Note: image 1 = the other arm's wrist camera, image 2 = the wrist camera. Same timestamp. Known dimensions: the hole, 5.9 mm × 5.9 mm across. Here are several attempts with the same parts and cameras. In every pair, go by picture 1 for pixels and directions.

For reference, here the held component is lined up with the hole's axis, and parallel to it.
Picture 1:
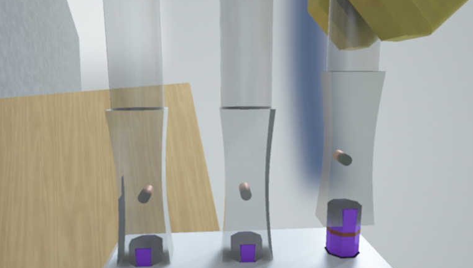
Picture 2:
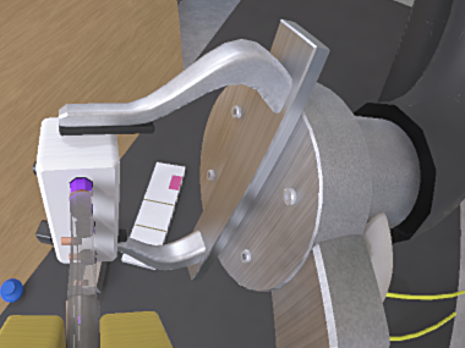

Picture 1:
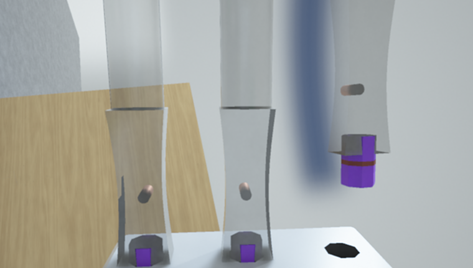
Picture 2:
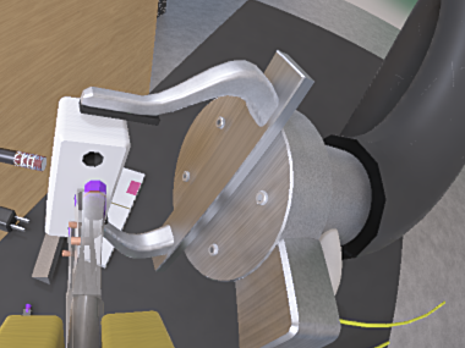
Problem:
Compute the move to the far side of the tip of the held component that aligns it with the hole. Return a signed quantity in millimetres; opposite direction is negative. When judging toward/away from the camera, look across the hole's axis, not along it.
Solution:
-0.8

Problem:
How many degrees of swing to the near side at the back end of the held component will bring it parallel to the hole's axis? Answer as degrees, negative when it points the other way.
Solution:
4

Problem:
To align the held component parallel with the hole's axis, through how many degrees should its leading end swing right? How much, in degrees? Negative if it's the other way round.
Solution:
-2
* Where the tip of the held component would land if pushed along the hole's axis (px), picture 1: [353, 249]
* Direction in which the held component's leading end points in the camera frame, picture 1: [0.01, 0.99, 0.11]

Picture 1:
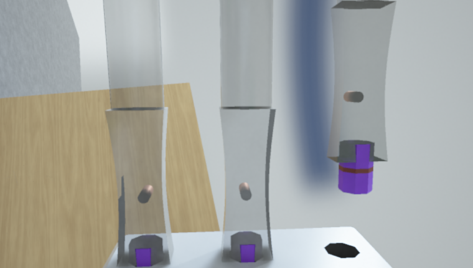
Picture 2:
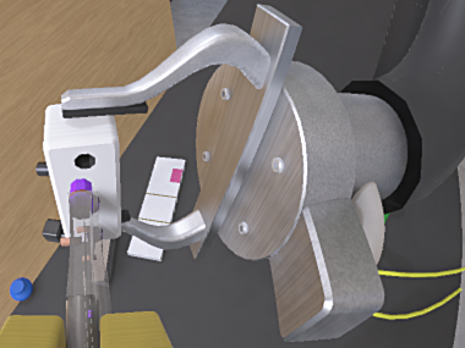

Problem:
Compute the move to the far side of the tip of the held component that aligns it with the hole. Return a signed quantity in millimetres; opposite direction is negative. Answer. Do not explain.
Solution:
-2.0

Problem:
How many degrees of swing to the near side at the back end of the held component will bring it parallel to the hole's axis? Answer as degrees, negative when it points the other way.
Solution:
2

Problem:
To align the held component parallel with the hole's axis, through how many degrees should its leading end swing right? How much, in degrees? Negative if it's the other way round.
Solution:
-1
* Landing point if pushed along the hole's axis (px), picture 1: [351, 246]
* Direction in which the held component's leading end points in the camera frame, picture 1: [0.01, 0.99, 0.16]

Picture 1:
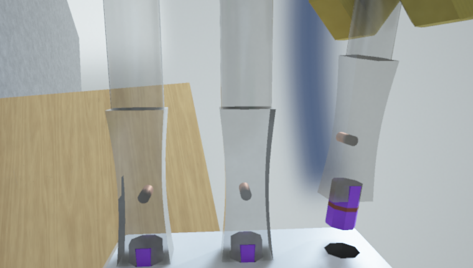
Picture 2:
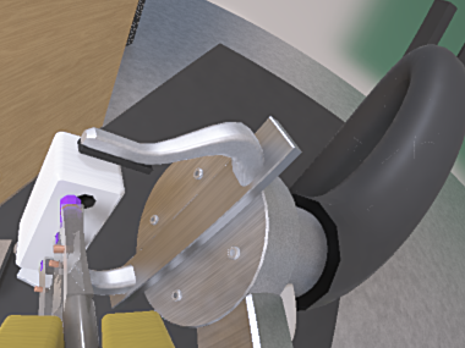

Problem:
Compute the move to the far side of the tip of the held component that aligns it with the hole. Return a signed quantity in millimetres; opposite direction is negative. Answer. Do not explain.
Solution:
-5.0

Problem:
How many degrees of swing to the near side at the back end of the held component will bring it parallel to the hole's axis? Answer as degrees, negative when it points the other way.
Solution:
2

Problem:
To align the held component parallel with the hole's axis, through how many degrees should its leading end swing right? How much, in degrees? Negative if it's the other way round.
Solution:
6
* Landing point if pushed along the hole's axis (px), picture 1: [339, 237]
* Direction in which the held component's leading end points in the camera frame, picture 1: [-0.11, 0.98, 0.19]

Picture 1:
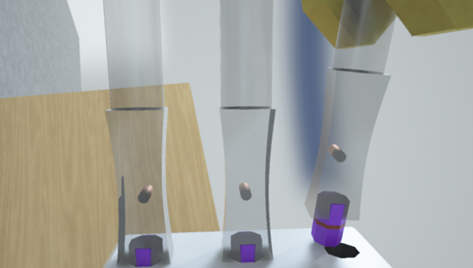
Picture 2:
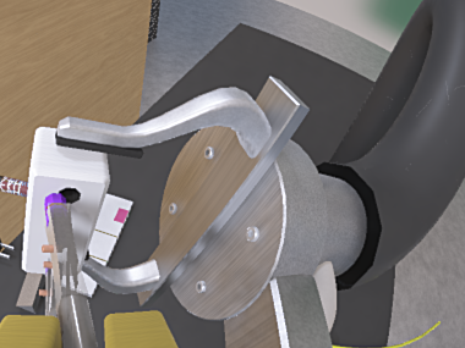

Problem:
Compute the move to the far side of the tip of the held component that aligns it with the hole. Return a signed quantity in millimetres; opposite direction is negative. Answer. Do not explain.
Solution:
-2.7

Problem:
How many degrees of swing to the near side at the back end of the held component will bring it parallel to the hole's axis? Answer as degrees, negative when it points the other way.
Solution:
-5

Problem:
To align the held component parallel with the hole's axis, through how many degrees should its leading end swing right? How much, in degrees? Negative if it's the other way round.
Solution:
7
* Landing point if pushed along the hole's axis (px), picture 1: [325, 241]
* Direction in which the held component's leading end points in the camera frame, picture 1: [-0.09, 0.95, 0.31]

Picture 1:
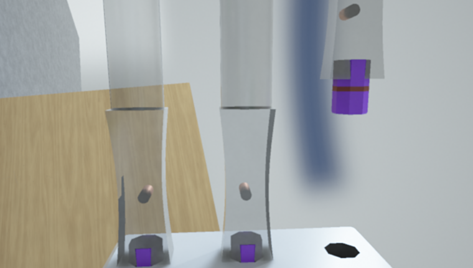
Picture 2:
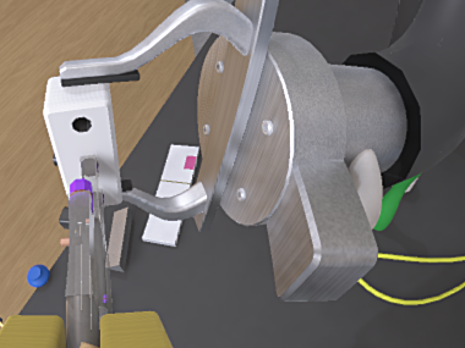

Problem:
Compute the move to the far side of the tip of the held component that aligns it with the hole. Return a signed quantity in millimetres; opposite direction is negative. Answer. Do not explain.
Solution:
-0.2

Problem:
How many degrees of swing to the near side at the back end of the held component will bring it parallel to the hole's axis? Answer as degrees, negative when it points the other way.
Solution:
0

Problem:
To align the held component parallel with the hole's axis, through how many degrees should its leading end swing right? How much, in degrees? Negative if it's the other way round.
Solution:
0
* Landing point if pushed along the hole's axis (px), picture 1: [341, 249]
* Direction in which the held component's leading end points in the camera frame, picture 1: [0.01, 0.98, 0.19]
